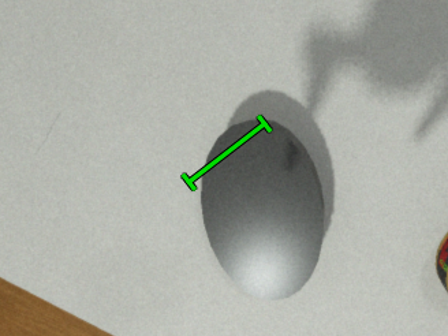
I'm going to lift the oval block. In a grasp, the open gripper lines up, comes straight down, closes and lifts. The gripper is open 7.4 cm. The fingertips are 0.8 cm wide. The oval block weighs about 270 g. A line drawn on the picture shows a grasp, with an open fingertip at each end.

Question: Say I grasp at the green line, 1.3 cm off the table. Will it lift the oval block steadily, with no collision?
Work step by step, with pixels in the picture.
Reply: Open fingertips: [188, 182] and [264, 123]
Way in: a finger hits the oval block at [257, 121].
Answer: No.
